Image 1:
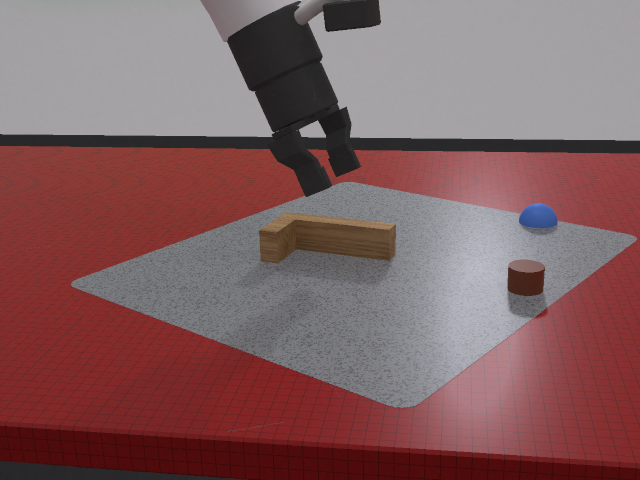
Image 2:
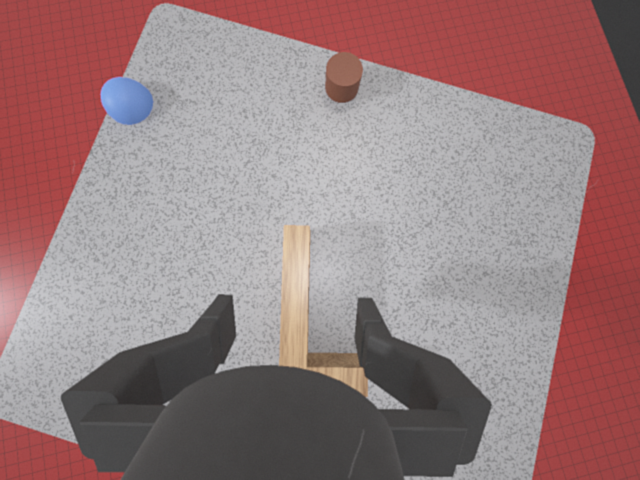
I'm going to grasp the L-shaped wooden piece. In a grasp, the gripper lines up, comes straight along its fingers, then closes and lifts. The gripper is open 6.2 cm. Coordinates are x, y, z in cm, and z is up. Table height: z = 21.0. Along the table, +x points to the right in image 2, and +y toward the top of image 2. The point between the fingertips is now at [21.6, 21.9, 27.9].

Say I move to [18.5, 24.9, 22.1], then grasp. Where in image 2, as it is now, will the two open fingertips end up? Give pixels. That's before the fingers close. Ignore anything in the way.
[219, 261] and [301, 263]

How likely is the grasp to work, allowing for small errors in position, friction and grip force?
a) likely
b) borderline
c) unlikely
c
